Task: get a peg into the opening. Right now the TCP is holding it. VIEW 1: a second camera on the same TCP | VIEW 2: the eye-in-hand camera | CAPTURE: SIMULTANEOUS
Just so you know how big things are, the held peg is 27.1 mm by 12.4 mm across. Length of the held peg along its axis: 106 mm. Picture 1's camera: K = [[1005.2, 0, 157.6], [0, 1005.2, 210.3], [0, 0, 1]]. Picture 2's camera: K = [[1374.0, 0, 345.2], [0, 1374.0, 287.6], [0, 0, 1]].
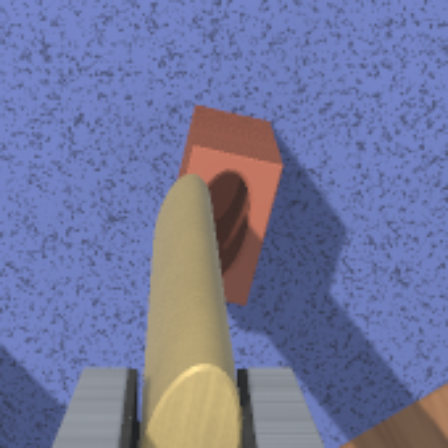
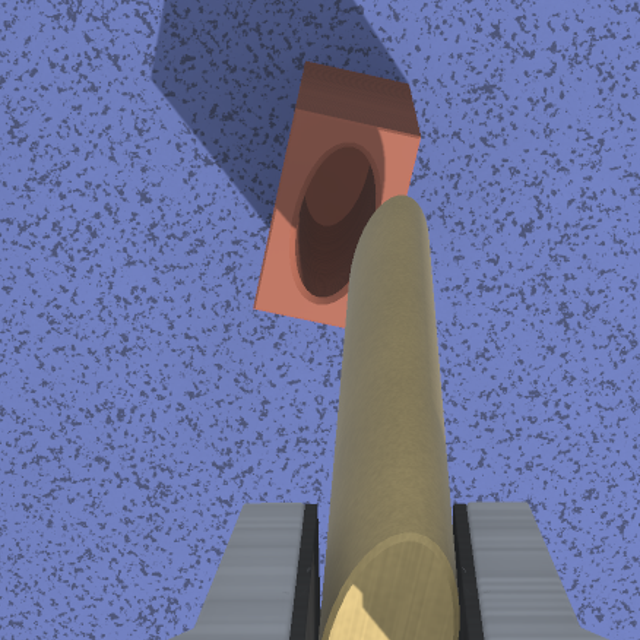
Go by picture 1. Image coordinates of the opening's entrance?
(220, 227)
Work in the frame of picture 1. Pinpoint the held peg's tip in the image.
(182, 230)
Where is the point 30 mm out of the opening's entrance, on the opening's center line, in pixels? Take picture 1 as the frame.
(222, 271)
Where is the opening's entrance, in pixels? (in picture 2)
(335, 225)
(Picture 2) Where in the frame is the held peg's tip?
(388, 272)
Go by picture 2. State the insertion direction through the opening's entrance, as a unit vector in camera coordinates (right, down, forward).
[0.00, -0.31, 0.95]
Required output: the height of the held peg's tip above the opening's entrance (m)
0.0148 m
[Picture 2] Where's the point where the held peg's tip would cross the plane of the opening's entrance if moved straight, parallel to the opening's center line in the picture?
(386, 246)
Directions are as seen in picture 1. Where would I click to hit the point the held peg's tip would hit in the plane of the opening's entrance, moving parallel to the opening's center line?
(183, 211)
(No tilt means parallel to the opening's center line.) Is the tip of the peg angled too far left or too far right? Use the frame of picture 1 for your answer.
Too far left
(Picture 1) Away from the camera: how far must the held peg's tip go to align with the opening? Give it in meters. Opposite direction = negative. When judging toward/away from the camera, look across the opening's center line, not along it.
0.0040
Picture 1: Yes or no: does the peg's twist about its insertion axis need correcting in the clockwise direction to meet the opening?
Yes
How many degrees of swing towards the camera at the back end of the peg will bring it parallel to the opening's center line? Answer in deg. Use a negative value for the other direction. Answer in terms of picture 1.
-2
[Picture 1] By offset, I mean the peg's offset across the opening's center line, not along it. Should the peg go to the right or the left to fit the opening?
It should go to the right.
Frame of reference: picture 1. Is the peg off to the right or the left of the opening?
It's off to the left.
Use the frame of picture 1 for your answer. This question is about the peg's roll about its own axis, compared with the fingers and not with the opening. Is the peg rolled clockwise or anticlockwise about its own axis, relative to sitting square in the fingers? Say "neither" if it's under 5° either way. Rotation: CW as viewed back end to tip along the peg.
Clockwise
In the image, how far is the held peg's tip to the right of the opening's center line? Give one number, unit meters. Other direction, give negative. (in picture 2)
0.0088
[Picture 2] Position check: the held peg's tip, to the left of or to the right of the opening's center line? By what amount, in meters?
Right, 0.0088 m
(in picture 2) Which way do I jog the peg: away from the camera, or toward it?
toward
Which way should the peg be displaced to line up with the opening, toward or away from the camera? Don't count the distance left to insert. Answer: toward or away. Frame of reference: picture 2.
toward
